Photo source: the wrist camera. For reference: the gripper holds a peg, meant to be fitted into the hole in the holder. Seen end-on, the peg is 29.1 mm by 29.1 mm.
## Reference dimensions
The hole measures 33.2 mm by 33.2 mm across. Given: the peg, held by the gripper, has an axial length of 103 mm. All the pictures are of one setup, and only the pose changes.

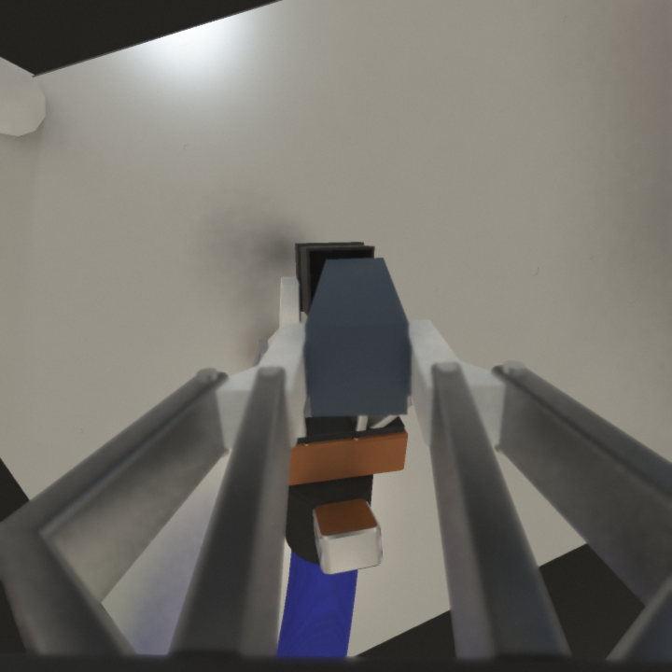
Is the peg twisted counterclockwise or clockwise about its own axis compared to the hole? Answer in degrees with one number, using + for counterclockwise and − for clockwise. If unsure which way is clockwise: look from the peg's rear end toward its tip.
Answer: 2

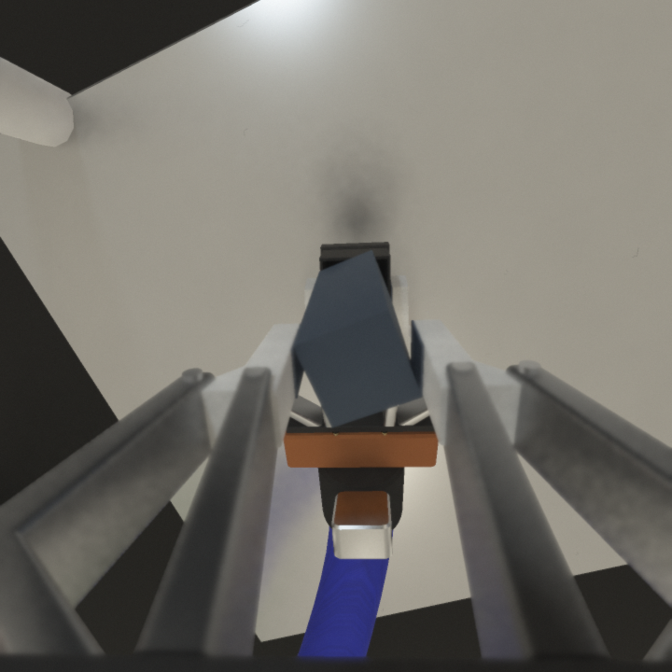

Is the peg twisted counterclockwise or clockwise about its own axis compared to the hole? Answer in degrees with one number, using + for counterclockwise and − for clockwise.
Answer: 20

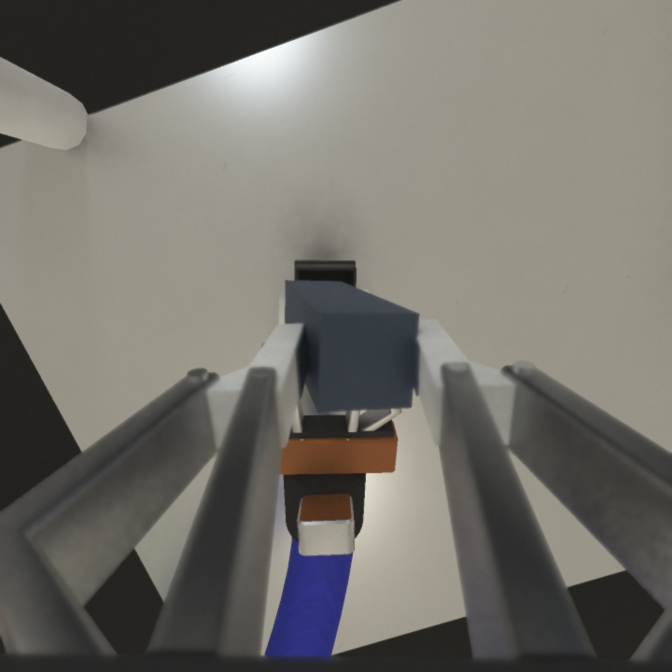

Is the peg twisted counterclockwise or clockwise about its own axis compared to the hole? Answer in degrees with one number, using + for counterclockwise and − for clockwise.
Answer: -2

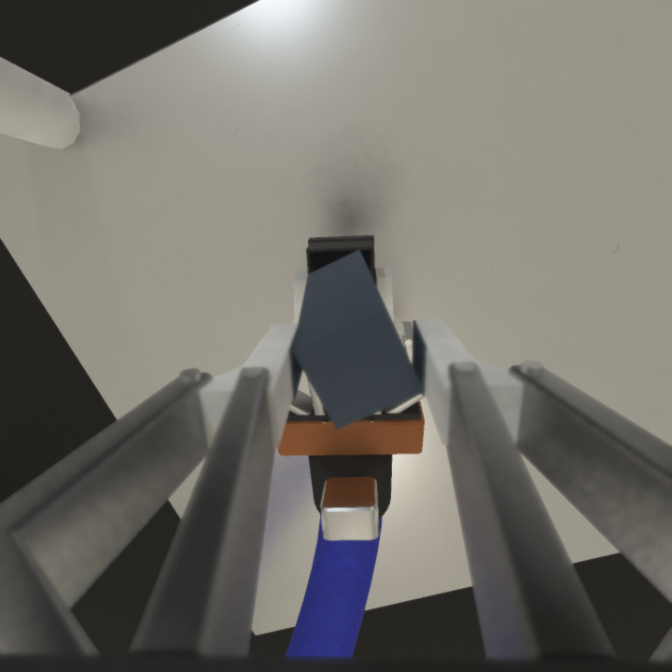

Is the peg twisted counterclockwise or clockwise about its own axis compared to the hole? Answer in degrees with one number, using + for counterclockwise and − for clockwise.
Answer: 23

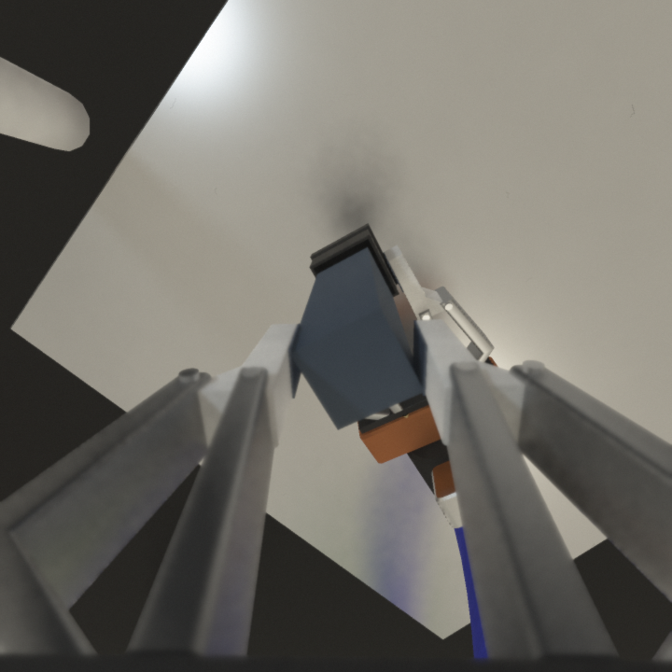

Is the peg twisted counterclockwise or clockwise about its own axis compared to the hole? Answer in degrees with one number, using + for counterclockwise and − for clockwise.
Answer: 0

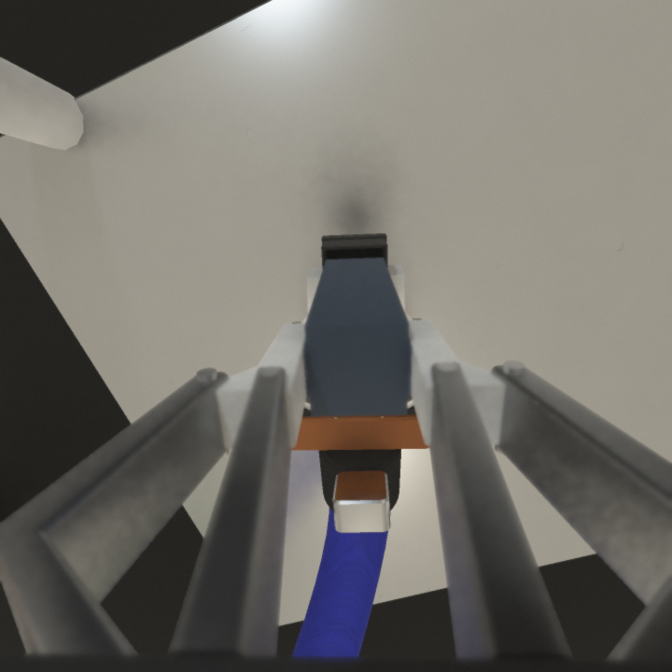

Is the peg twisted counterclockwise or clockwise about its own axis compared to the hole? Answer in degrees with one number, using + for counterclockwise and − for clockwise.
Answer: 0

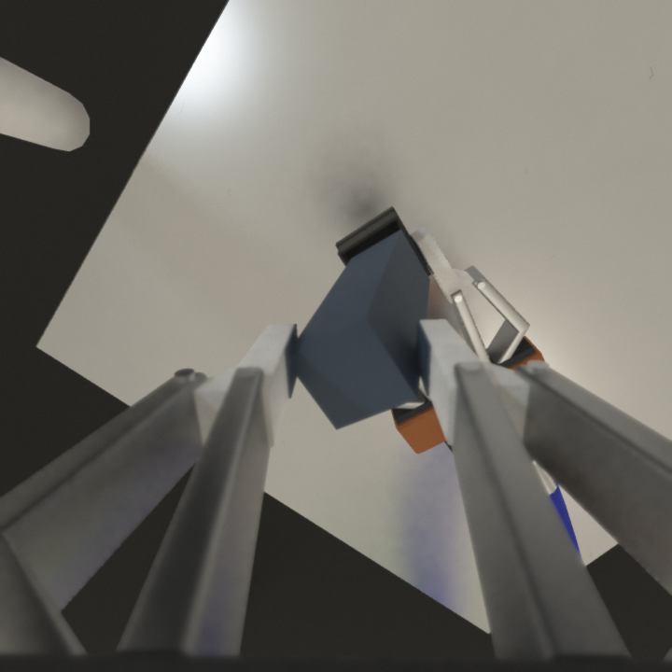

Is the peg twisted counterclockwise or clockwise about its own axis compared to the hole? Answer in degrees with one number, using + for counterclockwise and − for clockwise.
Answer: 0

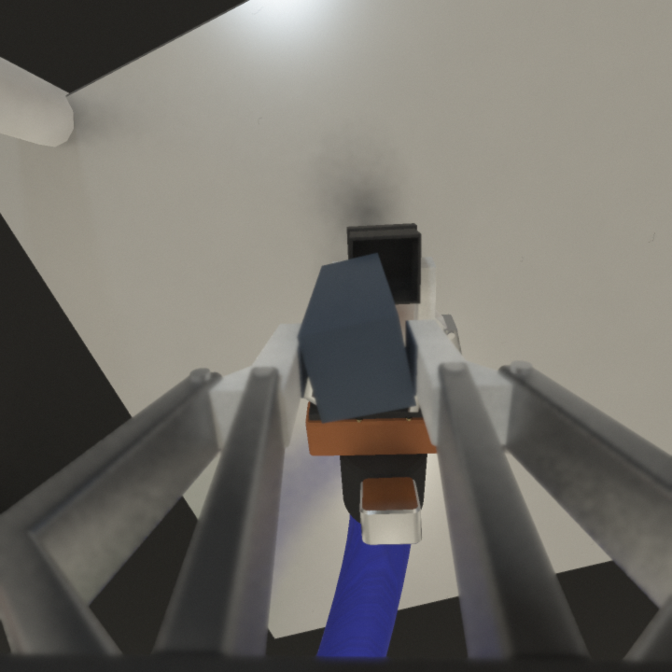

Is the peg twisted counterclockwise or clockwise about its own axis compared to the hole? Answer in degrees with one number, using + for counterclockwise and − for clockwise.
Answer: 10
